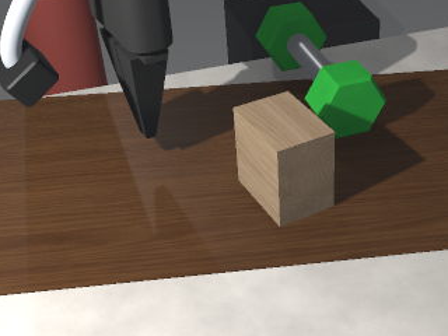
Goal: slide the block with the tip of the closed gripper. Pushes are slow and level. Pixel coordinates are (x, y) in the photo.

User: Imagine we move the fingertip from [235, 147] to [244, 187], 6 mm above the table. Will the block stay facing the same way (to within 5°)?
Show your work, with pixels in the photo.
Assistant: In the photo, it goes mostly down.
The center of mass is at [284, 157]. Projected to the push's height, it's at [284, 187].
The push's line passes left of the center of mass.
Pushing down, left of the center of mass, turns it counterclockwise.
Answer: No
